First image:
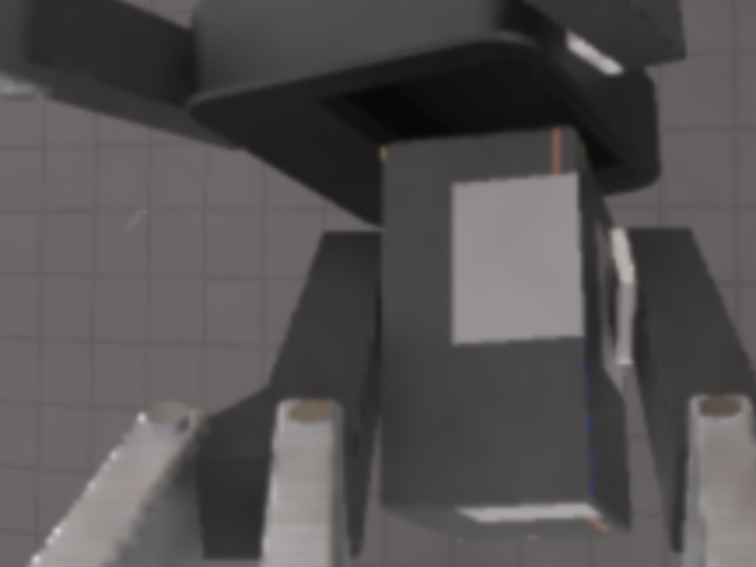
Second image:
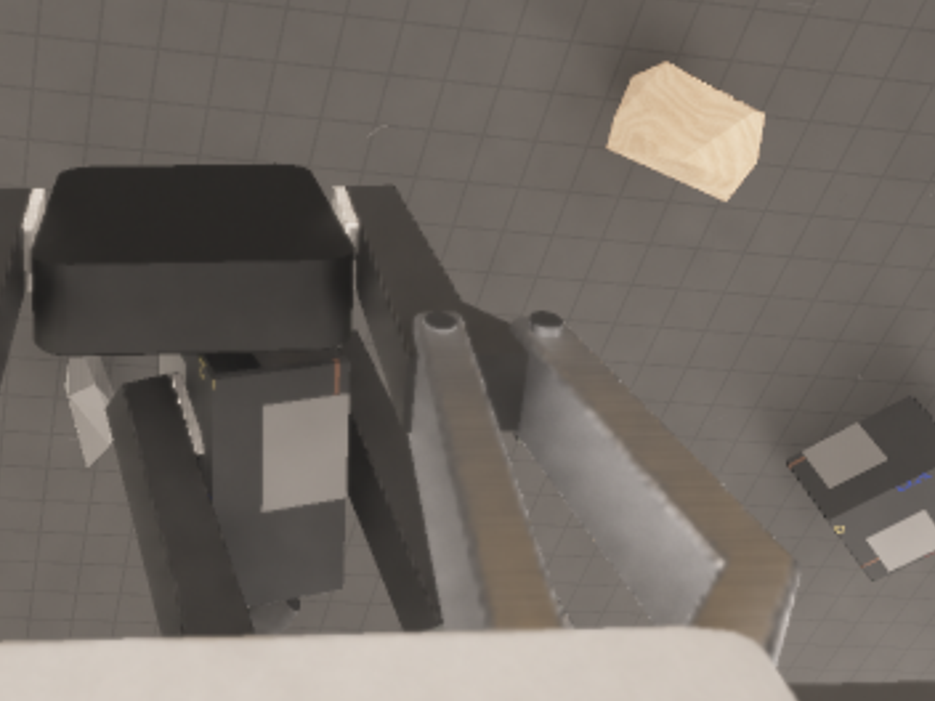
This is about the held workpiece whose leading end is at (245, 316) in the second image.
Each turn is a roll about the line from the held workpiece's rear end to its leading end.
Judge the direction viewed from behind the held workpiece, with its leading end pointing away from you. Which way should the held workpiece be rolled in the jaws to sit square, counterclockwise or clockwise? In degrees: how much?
clockwise, 12°
